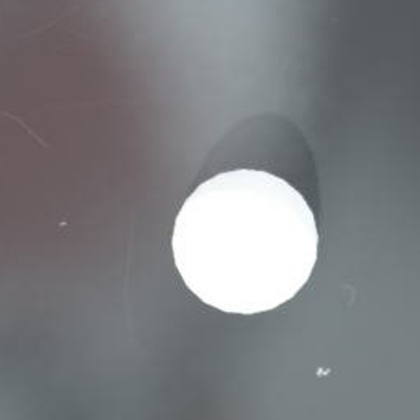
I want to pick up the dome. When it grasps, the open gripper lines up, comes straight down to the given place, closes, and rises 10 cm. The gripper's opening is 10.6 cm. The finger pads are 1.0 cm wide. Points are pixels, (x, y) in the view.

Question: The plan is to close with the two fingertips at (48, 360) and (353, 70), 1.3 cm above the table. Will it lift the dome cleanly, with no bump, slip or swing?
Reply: No
